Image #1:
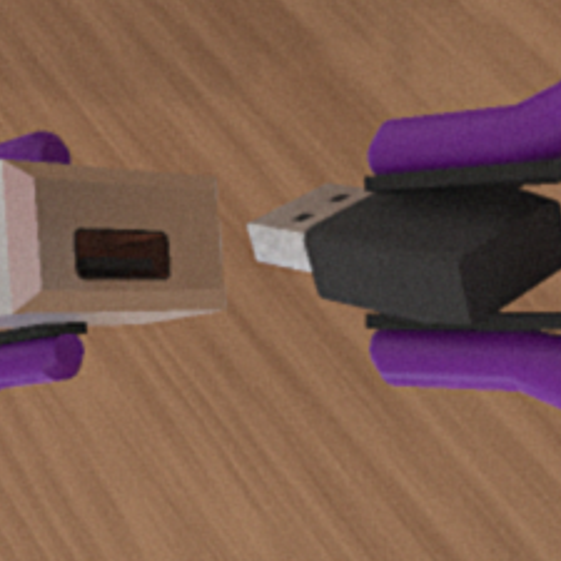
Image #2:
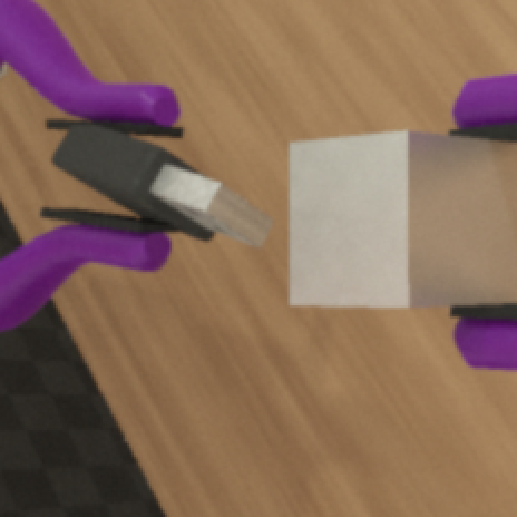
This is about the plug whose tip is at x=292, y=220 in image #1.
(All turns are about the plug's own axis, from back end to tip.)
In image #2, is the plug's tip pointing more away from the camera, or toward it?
toward
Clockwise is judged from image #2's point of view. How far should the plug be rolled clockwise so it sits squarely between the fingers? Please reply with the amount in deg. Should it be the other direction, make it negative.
-25
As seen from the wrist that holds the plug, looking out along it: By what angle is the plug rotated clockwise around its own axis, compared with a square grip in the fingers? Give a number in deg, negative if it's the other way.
-25
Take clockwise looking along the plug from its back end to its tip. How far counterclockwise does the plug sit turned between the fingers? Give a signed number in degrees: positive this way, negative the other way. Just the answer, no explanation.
25
